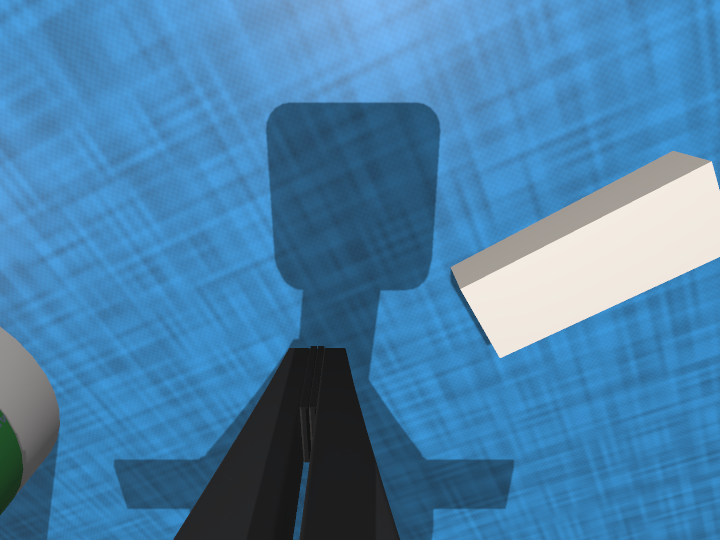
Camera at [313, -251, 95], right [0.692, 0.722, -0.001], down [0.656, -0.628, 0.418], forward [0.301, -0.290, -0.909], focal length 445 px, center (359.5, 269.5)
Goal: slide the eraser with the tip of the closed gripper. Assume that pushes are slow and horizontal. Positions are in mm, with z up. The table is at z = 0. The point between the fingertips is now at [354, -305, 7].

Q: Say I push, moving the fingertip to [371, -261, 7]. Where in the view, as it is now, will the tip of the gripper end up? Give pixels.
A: [507, 304]

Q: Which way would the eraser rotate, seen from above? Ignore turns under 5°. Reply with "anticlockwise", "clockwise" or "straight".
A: straight
